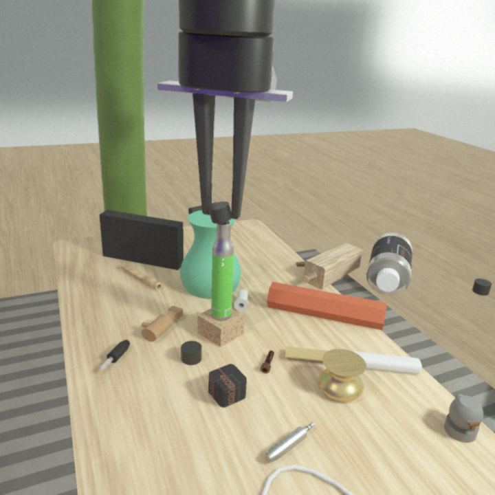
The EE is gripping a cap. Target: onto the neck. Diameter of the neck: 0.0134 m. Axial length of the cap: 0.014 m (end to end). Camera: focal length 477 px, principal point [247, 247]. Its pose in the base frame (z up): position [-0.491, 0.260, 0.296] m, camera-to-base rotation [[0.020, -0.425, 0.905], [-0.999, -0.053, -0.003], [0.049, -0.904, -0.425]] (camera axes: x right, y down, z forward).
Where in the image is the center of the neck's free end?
[223, 222]
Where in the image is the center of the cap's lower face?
[222, 219]
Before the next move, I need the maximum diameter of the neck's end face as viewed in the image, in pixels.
14
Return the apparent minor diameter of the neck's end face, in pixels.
5
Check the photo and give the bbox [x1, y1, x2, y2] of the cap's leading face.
[212, 214, 232, 223]
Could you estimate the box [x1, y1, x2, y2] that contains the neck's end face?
[216, 219, 231, 225]
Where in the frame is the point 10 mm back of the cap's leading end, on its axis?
[219, 209]
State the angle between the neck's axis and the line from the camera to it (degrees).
67.7
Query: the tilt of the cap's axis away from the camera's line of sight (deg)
69.3
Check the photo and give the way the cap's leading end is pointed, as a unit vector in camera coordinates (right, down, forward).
[0.23, 0.88, 0.42]
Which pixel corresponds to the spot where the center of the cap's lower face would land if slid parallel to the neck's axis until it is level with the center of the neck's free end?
[222, 222]
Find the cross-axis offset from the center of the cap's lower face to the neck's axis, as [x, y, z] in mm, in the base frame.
[-0.9, -1.8, 0.0]
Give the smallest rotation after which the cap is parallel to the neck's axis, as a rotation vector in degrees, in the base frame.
[16, 1, 0]
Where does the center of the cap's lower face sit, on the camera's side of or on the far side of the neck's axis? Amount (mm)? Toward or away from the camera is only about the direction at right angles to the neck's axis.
Hard to tell from this view: probably between 3 mm to the camera's side and 8 mm to the far side. I'd look again from closer, or from another side.
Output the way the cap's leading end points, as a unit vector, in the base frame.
[0.01, -0.28, -0.96]
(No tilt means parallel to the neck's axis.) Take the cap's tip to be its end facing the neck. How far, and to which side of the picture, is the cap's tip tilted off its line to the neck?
16.0° to the right
